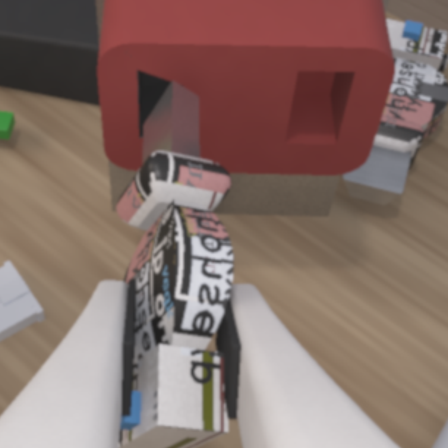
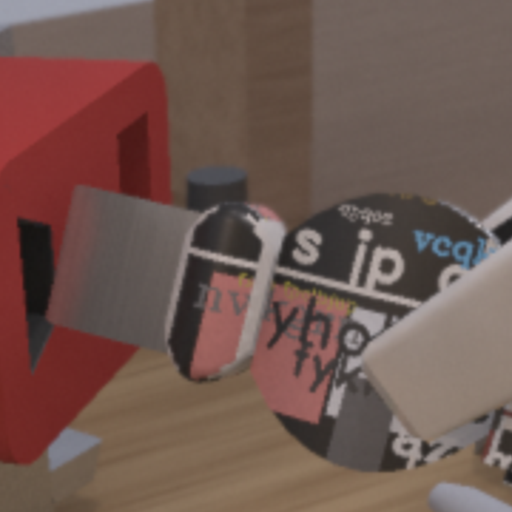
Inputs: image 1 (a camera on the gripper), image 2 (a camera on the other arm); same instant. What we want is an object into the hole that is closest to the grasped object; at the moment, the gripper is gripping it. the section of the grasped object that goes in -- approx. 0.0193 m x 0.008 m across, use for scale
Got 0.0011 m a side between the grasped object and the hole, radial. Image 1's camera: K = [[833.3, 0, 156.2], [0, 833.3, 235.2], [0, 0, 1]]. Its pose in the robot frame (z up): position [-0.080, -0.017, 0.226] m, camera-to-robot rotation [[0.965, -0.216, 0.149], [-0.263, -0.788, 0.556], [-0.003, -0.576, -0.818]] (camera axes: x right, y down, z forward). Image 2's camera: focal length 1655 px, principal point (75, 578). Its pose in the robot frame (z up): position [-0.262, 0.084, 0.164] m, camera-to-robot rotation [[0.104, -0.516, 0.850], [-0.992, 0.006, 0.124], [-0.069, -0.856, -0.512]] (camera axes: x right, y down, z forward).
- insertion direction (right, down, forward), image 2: [-0.92, -0.15, 0.37]
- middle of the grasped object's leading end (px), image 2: (68, 253)
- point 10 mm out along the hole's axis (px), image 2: (105, 290)
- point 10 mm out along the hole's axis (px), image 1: (159, 137)
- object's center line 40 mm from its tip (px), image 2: (343, 321)
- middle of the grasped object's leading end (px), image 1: (173, 105)
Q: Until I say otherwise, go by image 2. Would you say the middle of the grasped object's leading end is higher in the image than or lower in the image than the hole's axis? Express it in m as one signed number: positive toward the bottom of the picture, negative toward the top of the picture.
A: -0.0047
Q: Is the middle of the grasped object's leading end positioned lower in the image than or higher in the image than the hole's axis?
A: higher
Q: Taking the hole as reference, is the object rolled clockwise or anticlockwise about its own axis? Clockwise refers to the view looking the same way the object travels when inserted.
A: clockwise
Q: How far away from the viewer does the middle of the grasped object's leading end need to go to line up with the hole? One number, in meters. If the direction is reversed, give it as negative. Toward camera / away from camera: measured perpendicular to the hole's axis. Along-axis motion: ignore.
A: -0.0015
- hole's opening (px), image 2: (39, 285)
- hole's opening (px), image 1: (160, 106)
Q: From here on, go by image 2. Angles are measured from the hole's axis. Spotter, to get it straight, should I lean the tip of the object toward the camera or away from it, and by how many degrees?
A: Away from the camera, 4°
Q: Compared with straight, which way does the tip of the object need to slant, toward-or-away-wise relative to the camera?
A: Away from the camera
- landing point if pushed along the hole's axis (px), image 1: (173, 95)
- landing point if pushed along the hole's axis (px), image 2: (46, 251)
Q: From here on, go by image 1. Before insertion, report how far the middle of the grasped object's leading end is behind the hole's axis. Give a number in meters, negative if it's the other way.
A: -0.0038
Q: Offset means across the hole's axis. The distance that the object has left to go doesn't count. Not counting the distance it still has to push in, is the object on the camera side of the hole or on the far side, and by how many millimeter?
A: On the camera side, 3.8 mm.
